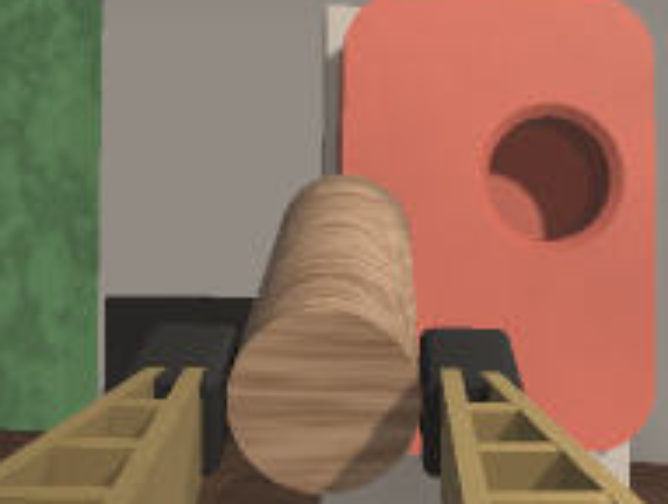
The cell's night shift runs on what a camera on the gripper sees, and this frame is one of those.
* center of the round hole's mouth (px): (551, 177)
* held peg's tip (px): (345, 238)
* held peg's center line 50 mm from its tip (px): (333, 332)
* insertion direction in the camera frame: [-0.11, 0.04, 0.99]
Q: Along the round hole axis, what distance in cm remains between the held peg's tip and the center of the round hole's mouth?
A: Can't tell exactly when looking along the axis: about 0.70 to 3.20 cm. A side view would help.
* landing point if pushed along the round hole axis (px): (341, 239)
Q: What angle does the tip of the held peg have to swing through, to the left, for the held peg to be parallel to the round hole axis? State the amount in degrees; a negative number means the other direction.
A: 5
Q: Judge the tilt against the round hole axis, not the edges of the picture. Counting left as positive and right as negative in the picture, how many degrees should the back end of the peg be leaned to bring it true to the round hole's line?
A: -5°
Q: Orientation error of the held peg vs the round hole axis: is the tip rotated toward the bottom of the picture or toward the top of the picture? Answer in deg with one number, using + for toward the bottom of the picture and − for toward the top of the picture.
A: -15
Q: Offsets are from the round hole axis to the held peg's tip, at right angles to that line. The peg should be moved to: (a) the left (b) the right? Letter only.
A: b
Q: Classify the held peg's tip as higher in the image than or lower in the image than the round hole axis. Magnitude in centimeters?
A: lower, 1.07 cm
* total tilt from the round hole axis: 16 degrees
